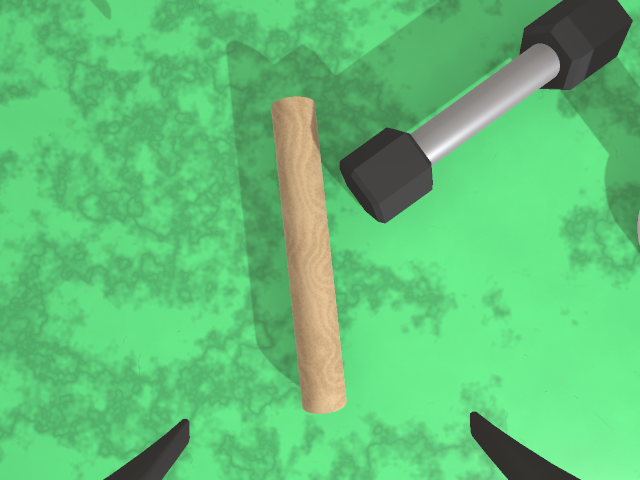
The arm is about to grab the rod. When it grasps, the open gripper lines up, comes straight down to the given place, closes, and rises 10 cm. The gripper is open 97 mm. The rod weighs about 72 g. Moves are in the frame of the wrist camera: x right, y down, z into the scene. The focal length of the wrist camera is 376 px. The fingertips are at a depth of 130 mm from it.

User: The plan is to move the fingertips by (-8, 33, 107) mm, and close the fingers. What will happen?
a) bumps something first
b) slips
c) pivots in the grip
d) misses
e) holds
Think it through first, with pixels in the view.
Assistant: Open fingertips: (235, 395) and (388, 391)
Their height above the table: 16 mm
Way in: clear.
The fingers overlap it by 13 mm from their tips.
Width at the pads: 27 mm
Once gripped, the pads press on it about 5° from head-on.
Weight: about 72 g
Center of mass: (308, 253), 88 mm horizontally from the middle of where it's gripped
The pads can hold that.
Answer: e
